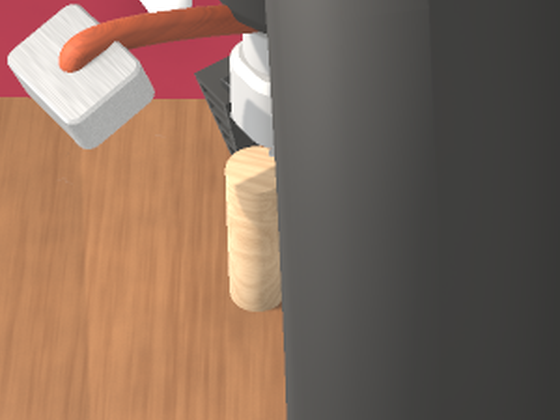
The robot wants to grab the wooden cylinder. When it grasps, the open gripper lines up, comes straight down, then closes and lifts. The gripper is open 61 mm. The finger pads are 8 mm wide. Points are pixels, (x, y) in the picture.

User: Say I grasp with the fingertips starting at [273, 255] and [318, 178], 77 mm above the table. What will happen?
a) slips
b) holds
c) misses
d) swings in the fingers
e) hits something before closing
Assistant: a
